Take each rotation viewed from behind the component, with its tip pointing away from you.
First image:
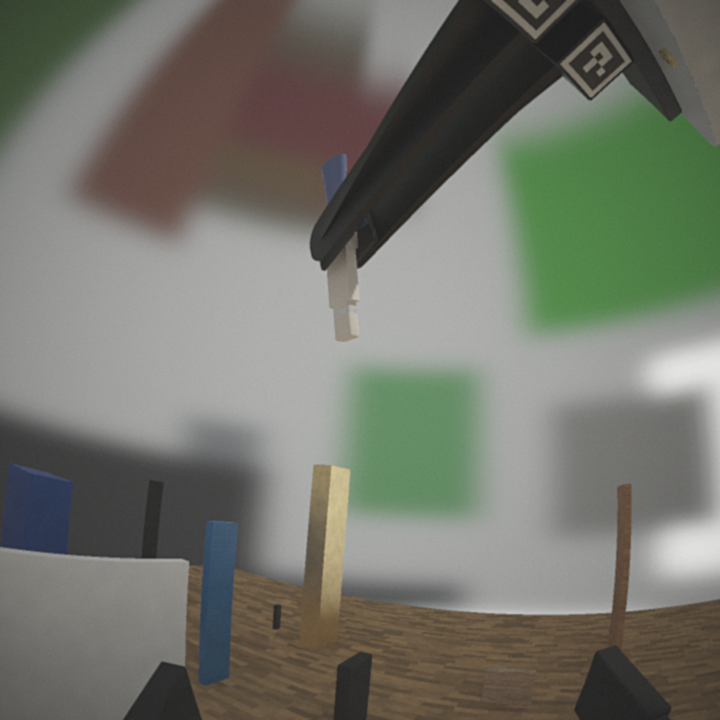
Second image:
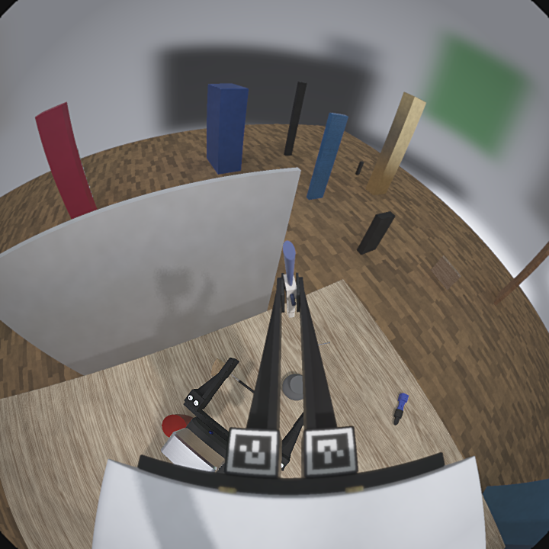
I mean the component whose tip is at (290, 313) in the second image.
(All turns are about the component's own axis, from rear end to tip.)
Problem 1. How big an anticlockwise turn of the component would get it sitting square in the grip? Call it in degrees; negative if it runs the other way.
-9
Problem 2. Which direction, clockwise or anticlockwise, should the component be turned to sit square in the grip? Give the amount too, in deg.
Clockwise, 9°
